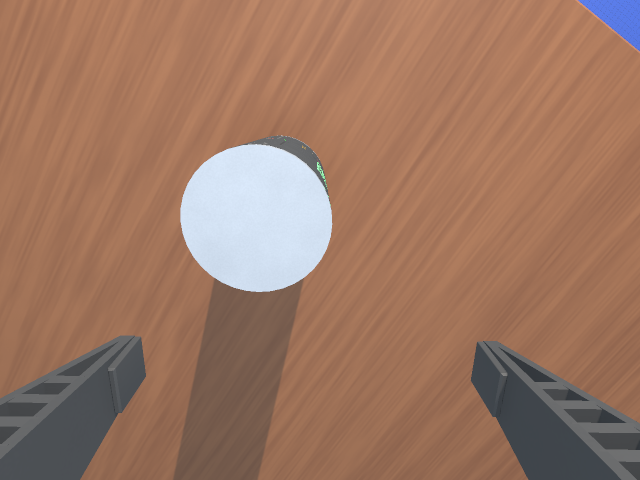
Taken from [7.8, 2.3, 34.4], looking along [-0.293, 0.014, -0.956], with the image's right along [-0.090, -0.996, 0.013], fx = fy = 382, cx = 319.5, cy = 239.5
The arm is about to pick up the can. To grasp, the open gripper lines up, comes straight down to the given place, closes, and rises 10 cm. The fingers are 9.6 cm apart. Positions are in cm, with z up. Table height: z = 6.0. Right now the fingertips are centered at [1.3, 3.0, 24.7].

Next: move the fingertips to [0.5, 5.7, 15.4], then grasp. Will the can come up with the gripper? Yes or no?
No

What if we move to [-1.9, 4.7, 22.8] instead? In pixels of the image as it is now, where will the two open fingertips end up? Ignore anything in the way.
[140, 405] and [404, 408]

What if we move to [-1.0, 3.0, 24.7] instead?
[161, 421] and [471, 424]
